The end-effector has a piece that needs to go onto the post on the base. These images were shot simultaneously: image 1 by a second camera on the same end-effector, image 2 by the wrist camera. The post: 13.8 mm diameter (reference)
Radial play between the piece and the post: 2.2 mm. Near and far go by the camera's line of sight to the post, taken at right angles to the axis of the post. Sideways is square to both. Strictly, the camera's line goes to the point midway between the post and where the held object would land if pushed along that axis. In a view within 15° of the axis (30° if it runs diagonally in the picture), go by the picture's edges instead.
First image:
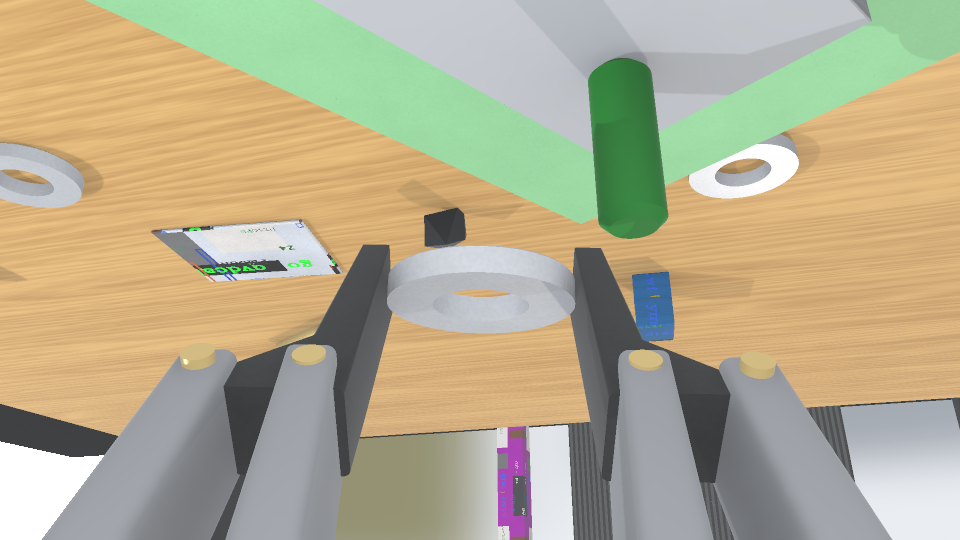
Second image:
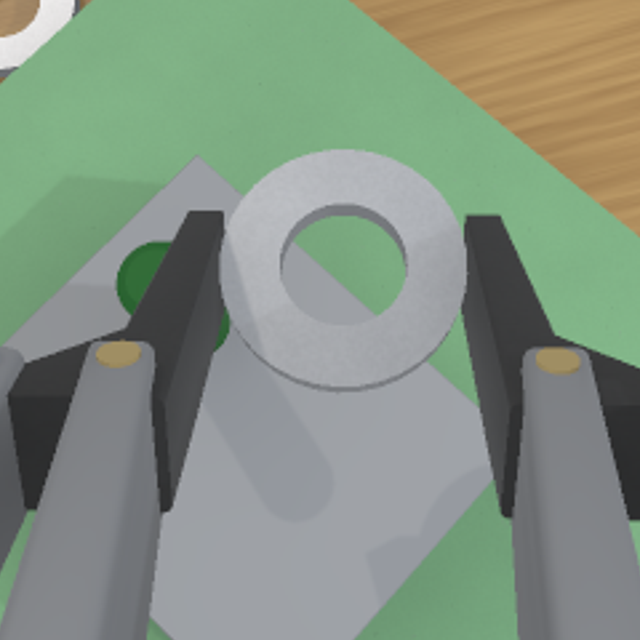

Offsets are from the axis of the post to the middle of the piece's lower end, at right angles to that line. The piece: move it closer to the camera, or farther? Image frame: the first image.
Farther
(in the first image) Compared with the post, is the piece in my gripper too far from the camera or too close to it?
It's too close to the camera.
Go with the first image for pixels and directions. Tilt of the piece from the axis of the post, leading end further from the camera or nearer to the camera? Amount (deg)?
Nearer, 2°
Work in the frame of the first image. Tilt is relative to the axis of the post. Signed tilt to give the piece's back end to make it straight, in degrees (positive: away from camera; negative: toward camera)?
-2°
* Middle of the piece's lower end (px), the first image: (481, 281)
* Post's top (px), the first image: (633, 228)
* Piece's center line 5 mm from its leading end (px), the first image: (480, 306)
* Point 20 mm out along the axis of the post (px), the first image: (643, 323)
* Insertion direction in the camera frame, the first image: [-0.01, -0.91, 0.40]
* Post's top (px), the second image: (155, 278)
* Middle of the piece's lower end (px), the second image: (343, 273)
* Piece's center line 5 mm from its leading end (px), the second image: (343, 263)
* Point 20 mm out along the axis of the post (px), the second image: (125, 243)
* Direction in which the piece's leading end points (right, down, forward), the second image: [0.00, 0.32, 0.95]
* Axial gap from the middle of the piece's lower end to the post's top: 12.1 mm
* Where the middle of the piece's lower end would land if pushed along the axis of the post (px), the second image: (345, 292)
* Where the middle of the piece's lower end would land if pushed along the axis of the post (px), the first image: (481, 224)
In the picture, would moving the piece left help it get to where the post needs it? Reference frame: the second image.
Yes
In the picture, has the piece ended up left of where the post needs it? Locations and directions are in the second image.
No
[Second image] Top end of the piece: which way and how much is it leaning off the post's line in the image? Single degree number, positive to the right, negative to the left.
2°
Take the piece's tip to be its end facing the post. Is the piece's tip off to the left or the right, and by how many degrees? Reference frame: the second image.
The left, 2°
